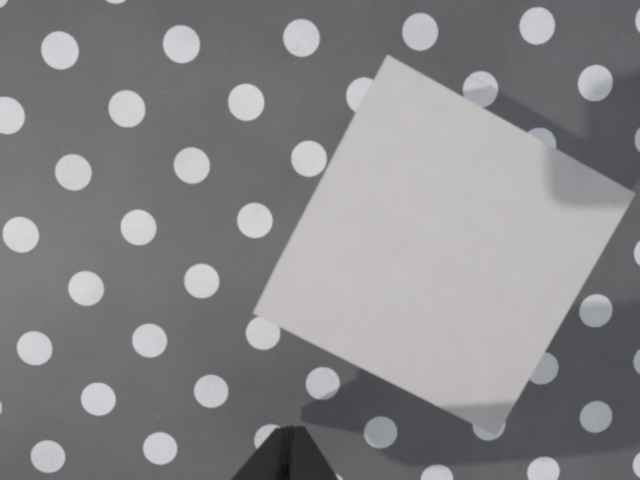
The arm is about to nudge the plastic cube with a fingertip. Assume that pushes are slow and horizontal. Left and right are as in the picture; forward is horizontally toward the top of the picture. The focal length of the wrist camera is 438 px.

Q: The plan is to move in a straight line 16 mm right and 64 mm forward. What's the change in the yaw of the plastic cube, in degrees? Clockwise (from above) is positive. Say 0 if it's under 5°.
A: 18
